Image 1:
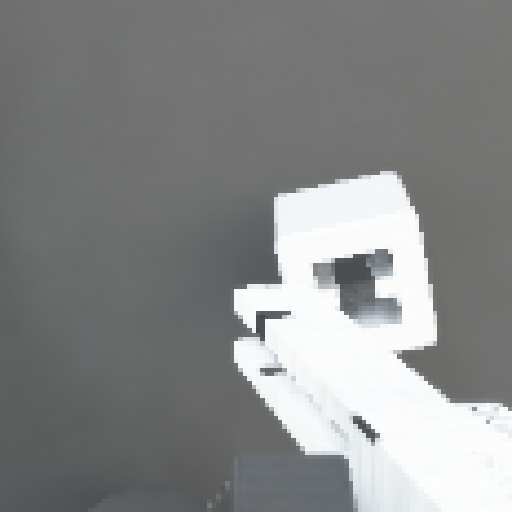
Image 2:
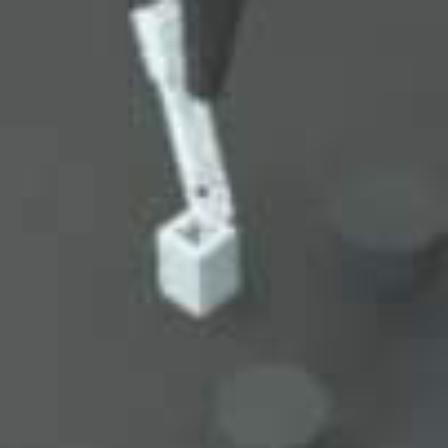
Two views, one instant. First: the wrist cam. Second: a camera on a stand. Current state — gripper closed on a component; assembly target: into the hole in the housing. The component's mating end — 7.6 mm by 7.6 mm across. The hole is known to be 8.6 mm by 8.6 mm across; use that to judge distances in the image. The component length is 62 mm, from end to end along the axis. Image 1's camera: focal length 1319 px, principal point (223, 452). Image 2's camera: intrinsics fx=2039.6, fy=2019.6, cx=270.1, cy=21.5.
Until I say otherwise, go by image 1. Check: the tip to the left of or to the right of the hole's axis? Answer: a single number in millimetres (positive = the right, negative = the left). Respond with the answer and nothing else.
-9.3
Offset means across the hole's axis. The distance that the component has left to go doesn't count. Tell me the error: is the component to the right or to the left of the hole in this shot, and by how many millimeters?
To the left, 9.3 millimeters
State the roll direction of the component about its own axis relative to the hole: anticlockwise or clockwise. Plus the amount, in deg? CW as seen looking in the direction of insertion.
Clockwise, 12°
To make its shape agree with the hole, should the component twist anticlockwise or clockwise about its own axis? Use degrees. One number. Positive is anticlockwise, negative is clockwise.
12
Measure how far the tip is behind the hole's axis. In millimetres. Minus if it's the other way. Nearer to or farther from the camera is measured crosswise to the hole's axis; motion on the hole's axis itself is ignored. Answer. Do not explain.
-2.0
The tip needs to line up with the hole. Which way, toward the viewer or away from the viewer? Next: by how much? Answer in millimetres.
Away, 2.0 mm
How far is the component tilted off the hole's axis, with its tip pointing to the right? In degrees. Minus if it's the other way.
-14
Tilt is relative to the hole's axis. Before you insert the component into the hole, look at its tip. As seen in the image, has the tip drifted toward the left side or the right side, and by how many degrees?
The left side, 14 degrees
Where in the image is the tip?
(271, 322)
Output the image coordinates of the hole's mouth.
(357, 293)
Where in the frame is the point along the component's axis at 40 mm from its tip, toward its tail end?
(405, 462)
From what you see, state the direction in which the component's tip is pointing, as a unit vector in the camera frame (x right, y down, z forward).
[-0.21, -0.34, 0.91]
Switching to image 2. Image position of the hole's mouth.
(196, 230)
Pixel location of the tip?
(213, 217)
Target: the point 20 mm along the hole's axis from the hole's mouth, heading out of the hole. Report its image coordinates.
(193, 174)
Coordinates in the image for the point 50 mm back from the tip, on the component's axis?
(172, 49)
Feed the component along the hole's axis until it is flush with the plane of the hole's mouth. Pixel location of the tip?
(215, 251)
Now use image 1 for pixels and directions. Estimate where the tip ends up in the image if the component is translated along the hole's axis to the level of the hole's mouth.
(270, 288)
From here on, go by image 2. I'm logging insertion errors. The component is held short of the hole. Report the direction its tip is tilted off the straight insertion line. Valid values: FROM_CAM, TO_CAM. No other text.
TO_CAM
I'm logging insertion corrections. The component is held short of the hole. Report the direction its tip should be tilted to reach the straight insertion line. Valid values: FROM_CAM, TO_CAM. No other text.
FROM_CAM
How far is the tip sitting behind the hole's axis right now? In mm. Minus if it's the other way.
-8.4
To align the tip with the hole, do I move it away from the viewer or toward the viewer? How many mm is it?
Away, 8.4 mm
